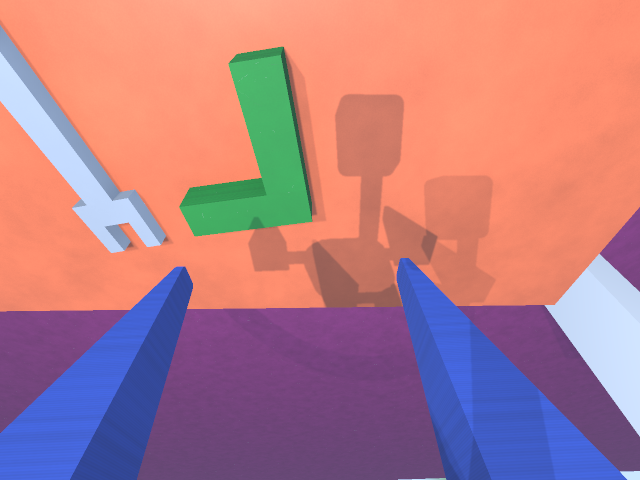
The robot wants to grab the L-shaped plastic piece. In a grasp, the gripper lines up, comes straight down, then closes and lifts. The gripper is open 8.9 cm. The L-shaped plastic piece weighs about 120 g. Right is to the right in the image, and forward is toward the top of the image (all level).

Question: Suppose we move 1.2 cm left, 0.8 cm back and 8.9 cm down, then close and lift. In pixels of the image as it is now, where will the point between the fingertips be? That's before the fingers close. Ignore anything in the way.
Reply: [280, 181]

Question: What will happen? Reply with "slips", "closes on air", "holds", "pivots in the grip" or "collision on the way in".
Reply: closes on air
